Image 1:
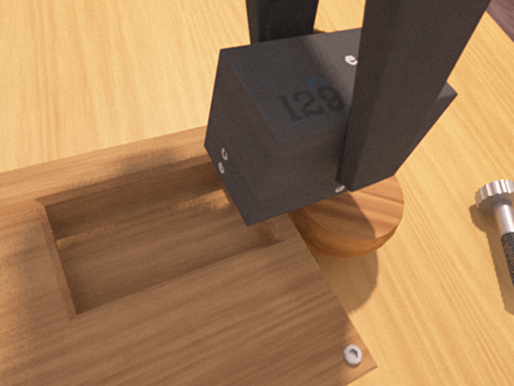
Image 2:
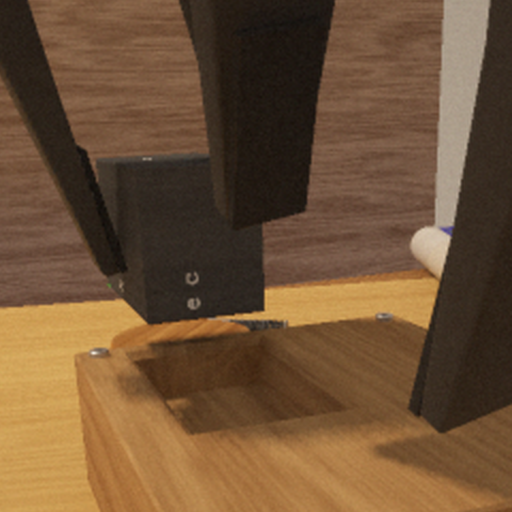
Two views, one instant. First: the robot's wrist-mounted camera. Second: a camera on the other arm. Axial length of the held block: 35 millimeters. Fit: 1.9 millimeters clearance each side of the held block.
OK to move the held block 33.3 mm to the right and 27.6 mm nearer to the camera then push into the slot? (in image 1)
No. That move goes the wrong way. Move the held block 33.3 mm to the left and 27.6 mm nearer to the camera. Then slide it straight in.
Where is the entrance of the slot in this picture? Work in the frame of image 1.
(165, 220)
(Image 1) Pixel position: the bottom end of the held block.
(302, 161)
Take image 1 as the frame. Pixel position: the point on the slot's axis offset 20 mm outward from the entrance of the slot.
(167, 178)
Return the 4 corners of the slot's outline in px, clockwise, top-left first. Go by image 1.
(42, 202), (230, 152), (278, 236), (75, 312)
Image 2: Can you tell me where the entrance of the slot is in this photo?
(232, 376)
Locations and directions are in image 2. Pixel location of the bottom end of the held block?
(179, 297)
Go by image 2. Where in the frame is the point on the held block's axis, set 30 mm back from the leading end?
(171, 180)
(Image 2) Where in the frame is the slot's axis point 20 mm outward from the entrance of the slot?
(228, 286)
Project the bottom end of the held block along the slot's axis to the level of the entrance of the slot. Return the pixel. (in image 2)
(181, 331)
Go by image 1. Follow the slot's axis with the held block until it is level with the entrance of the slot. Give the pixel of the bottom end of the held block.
(293, 179)
